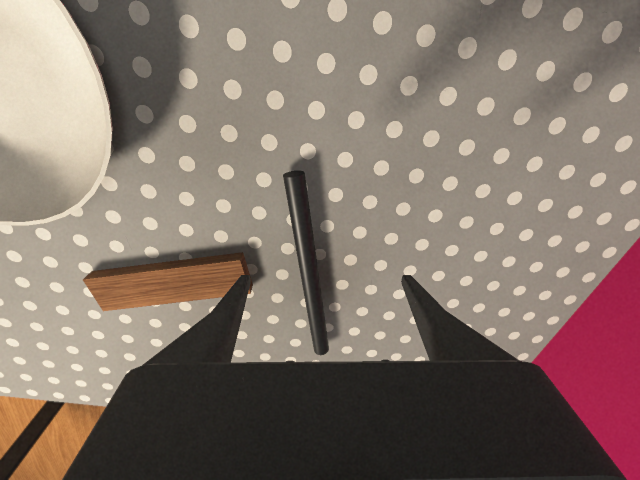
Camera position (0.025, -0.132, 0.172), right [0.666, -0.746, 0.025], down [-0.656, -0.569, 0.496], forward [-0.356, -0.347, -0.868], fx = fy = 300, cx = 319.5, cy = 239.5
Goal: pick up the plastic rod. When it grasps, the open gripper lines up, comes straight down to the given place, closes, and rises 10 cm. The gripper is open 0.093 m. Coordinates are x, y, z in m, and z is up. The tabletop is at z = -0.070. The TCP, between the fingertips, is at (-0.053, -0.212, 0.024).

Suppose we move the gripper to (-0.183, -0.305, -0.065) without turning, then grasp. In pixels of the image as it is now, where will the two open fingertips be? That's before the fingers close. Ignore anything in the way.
(265, 343) and (347, 343)

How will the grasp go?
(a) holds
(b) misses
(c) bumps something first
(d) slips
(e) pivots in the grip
a
